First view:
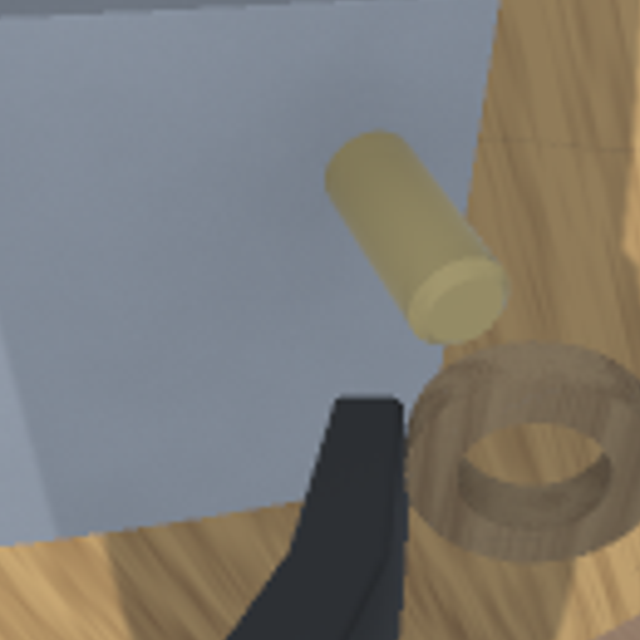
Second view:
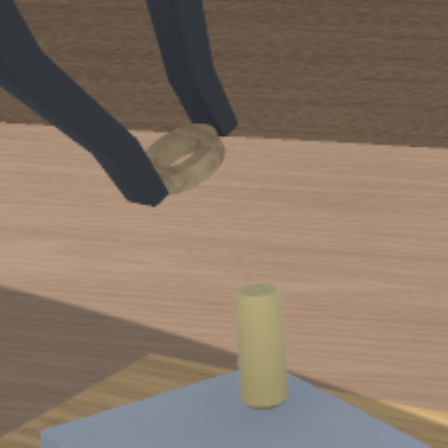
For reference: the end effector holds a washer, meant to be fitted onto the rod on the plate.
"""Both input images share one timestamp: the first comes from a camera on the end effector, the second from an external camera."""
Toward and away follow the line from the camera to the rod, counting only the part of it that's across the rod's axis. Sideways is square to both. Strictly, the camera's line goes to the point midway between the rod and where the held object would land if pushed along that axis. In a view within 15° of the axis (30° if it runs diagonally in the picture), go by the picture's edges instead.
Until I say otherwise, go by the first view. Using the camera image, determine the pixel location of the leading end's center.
(533, 433)
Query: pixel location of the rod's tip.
(466, 311)
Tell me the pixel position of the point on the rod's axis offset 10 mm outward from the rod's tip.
(502, 362)
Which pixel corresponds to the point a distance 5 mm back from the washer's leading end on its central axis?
(534, 470)
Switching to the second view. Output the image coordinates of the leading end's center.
(187, 167)
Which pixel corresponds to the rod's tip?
(257, 289)
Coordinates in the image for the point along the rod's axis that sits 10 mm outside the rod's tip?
(254, 255)
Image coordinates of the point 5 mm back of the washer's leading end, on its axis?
(179, 153)
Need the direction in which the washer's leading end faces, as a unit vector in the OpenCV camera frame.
[0.38, 0.76, 0.53]
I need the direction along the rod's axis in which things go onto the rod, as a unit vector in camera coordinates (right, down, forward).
[0.04, 0.95, 0.31]
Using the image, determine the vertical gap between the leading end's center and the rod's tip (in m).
0.0347 m
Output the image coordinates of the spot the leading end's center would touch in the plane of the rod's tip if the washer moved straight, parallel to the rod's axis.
(196, 286)
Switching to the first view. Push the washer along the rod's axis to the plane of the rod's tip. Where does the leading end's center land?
(392, 230)
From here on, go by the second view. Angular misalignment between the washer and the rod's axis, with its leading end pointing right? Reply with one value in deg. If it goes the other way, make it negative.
22
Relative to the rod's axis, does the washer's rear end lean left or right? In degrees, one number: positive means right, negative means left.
-22
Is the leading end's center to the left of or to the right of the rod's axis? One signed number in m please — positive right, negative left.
-0.0165
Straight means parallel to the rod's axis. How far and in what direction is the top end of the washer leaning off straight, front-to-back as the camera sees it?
14° toward the camera
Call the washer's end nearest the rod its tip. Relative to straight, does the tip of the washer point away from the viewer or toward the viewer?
away
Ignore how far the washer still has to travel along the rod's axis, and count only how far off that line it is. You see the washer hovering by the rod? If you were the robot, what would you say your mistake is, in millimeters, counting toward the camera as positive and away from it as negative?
-6.2 mm
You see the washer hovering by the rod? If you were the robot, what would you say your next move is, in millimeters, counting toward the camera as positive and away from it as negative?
+6.2 mm
